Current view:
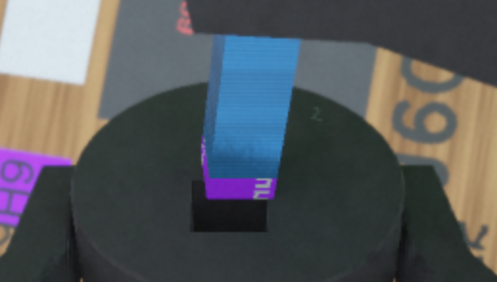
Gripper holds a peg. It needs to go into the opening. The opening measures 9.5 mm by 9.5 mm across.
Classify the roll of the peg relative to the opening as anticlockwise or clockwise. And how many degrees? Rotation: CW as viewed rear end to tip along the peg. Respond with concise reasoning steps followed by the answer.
Across its tip, its midline runs from (207,178) to (264,178)
Matched to the opening, that would run from (207,176) to (264,180)
So it's rolled about 6° anticlockwise
Answer: 6° anticlockwise

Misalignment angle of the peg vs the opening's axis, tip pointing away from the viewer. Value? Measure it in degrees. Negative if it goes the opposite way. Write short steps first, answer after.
Tip at (236,178)
20 mm back along its center line: (253,51)
If it were straight, that would be at (236,48)
The difference has a component of 2.9 px toward the viewer
At about 4.99 px/mm, that's 2.9 / 4.99 = 0.6 mm
Its rear end leans asin(0.6 / 20) = 2° that way, so its tip points away from the viewer
Answer: 2

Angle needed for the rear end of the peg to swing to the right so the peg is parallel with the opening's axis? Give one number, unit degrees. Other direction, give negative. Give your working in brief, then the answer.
Tip at (236,178)
20 mm back along its center line: (253,51)
If it were straight, that would be at (236,48)
The difference has a component of 17.7 px to the right
At about 8.65 px/mm, that's 17.7 / 8.65 = 2.0 mm
Its rear end leans asin(2.0 / 20) = 6° that way, so its tip points to the left
Answer: -6

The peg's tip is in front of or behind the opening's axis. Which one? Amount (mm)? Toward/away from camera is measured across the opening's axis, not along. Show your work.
Tip at (236,178), opening at (229,205)
Gap along the axis ≈ 0.6 mm
Pushed straight in, it lands at (236,182)
Its miss has a component of 23.7 px away from the viewer
Scale that way ≈ 5.29 px/mm
Offset = 23.7 / 5.29 = 4.5 mm
Answer: 4.5 mm behind

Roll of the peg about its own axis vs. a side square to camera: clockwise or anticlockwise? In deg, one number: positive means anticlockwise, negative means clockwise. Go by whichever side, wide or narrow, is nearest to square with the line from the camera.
12

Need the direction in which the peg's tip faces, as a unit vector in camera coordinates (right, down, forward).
[-0.10, 0.72, 0.69]

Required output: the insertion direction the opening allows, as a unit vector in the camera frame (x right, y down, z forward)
[0.00, 0.74, 0.67]
